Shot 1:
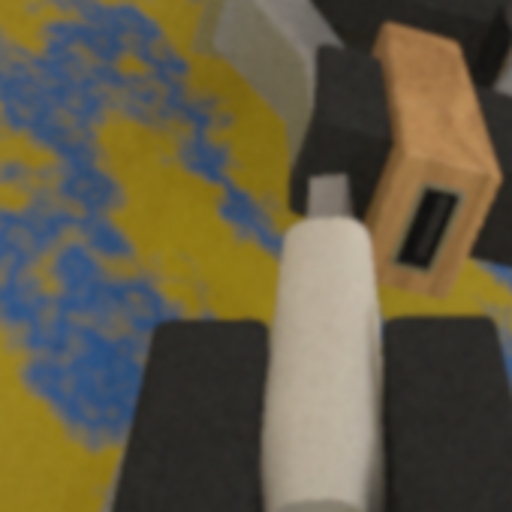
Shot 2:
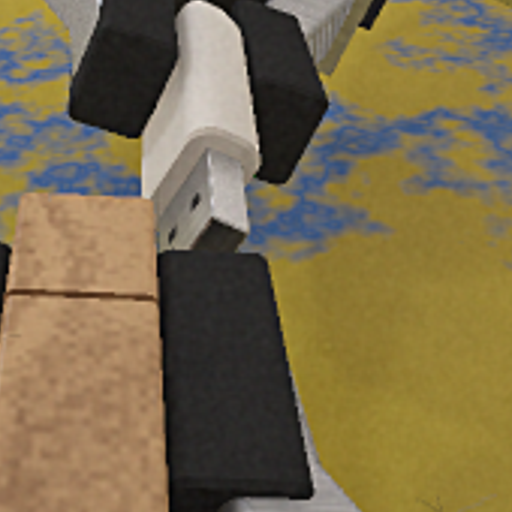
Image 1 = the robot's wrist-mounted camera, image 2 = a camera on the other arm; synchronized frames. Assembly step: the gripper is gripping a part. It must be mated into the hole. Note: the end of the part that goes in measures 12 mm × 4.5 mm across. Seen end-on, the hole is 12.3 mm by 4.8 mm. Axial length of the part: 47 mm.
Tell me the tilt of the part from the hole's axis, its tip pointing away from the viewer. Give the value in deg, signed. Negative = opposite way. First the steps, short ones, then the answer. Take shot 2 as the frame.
Tip at [203, 263]
30 mm back along its center line: [194, 102]
If it were straight, that would be at [185, 103]
The difference has a component of 1.2 px toward the viewer
At about 6.29 px/mm, that's 1.2 / 6.29 = 0.2 mm
Its back end leans asin(0.2 / 30) = 0° that way
Answer: 0
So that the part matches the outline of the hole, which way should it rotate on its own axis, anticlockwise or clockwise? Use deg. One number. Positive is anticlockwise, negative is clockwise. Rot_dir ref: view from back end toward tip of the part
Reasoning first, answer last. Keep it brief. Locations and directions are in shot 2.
Across its tip, its midline runs from [184, 255] to [222, 271]
Matched to the hole, that would run from [182, 262] to [224, 265]
So it's rolled about 24° anticlockwise
Answer: -24
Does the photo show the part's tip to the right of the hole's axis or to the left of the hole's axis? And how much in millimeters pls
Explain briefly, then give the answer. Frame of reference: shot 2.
Tip at [203, 263], hole at [83, 274]
Gap along the axis ≈ 2.3 mm
Pushed straight in, it lands at [205, 279]
Its miss has a component of 121.9 px to the right
Scale that way ≈ 9.74 px/mm
Offset = 121.9 / 9.74 = 12.5 mm
Answer: Right, 12.5 mm
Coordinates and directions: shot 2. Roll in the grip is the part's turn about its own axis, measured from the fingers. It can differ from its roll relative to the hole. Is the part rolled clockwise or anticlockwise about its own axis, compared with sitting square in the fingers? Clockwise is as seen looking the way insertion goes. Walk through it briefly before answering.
Across its tip, its midline runs from [184, 255] to [222, 271]
Square in the fingers, that would run from [183, 257] to [223, 270]
So it's rolled about 6° anticlockwise
Answer: Anticlockwise
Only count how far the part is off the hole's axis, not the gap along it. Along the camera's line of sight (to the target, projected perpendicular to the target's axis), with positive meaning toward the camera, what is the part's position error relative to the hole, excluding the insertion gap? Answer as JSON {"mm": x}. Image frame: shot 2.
{"mm": -1.2}
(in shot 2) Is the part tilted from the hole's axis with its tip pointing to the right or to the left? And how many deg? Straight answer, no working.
Left, 2°
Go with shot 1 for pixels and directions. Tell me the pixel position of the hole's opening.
[427, 229]
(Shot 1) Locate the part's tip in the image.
[334, 216]
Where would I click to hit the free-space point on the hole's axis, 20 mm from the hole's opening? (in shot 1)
[446, 340]
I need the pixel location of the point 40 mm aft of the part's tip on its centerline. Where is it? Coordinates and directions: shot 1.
[324, 490]
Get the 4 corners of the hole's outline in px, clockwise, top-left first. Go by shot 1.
[425, 185], [461, 194], [428, 270], [393, 262]
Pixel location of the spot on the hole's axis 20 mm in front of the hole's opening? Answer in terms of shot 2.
[89, 154]
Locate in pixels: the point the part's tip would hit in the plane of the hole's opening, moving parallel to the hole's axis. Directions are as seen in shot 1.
[333, 206]
